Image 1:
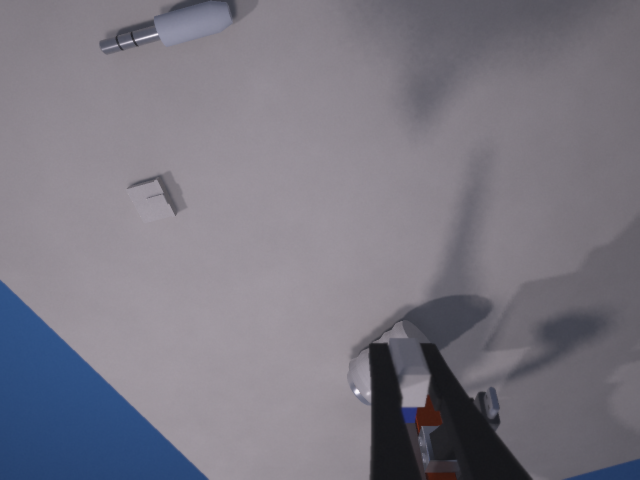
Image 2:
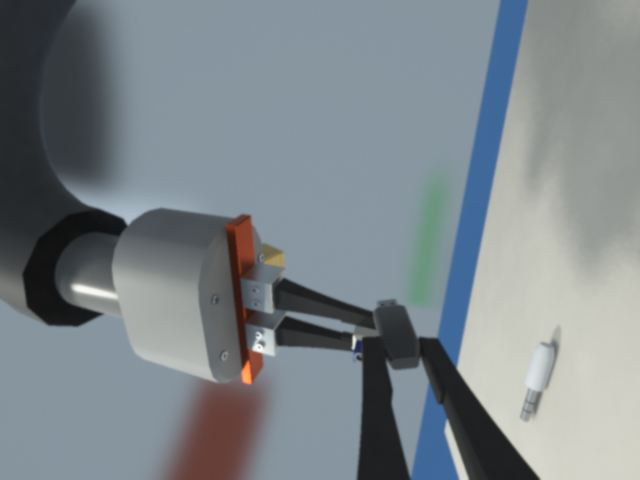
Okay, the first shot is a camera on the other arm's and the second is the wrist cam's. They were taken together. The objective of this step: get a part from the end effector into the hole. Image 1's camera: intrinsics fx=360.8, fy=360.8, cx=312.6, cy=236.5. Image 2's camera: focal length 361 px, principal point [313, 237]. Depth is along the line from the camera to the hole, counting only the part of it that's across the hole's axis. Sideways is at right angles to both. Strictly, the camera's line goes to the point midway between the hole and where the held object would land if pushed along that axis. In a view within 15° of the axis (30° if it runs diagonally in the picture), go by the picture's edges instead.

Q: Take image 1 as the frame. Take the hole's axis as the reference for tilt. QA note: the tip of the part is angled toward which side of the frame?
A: Right

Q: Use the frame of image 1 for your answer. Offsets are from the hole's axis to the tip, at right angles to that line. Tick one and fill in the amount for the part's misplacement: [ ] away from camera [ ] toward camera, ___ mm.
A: Away from camera, 20.7 mm

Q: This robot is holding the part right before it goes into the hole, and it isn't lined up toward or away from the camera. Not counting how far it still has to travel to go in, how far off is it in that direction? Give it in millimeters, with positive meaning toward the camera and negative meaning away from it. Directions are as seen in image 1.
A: -20.7 mm

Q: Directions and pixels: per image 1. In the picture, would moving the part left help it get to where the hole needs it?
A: Yes

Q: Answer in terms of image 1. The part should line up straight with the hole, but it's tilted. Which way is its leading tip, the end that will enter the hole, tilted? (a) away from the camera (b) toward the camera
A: b

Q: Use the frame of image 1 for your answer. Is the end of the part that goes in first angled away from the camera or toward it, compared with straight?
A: toward
